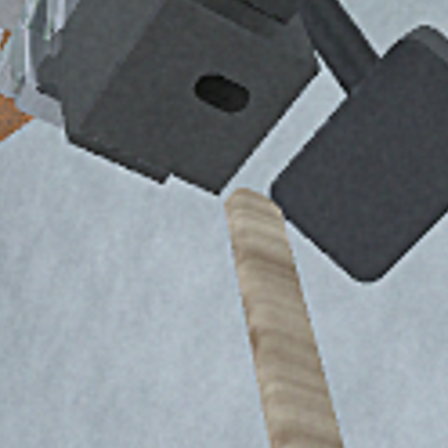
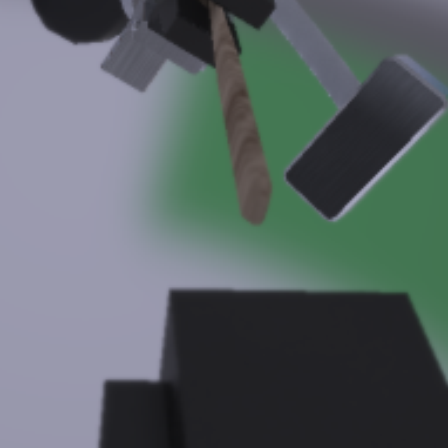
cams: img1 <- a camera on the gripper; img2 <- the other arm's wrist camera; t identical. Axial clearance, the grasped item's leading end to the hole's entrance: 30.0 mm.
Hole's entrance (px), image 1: (222, 93)
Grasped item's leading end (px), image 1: (250, 197)
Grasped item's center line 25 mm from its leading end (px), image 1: (270, 288)
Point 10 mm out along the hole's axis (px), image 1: (231, 125)
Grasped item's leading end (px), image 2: (258, 212)
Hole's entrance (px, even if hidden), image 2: (297, 350)
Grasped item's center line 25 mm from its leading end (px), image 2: (244, 143)
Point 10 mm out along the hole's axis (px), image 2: (283, 297)
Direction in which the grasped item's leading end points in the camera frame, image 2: [-0.08, 0.47, -0.88]
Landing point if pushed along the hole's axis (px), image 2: (295, 351)
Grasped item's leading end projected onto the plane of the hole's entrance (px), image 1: (220, 93)
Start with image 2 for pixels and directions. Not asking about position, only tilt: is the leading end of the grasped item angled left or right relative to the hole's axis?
Left
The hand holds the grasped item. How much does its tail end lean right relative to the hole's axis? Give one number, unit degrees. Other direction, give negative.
2
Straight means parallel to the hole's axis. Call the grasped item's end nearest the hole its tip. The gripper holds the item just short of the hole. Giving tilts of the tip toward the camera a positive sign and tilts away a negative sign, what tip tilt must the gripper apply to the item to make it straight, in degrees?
-8°
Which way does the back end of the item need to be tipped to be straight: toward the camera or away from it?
The back end needs to be tipped toward the camera.
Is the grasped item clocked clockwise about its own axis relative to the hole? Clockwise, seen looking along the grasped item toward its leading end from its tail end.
No
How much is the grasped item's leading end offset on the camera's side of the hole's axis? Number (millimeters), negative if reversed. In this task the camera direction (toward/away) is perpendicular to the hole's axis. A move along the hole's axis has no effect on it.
-0.2
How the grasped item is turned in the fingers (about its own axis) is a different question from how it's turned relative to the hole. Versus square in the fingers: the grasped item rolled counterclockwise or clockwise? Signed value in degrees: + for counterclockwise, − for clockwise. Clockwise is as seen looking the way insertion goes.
-21
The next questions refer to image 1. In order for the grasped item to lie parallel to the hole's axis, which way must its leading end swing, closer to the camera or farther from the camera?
Closer
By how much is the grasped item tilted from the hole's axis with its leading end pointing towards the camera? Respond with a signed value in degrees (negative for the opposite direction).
-8
